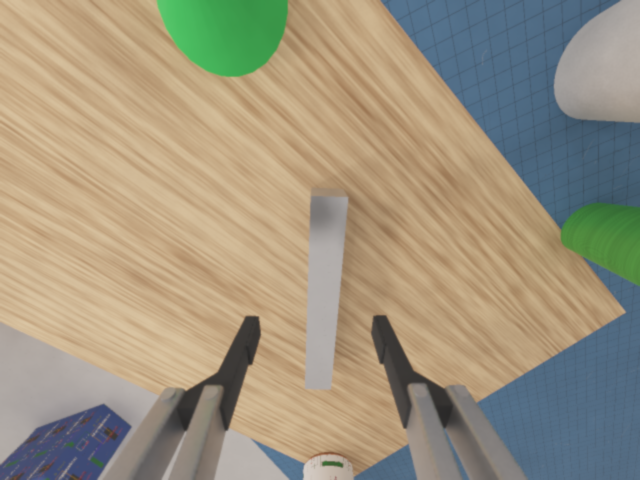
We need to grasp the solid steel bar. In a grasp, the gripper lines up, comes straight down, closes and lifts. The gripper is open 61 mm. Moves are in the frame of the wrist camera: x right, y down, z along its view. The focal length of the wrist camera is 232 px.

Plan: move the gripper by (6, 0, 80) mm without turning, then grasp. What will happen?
It's held firmly, and lifts cleanly.

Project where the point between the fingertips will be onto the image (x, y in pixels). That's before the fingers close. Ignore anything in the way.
(324, 292)
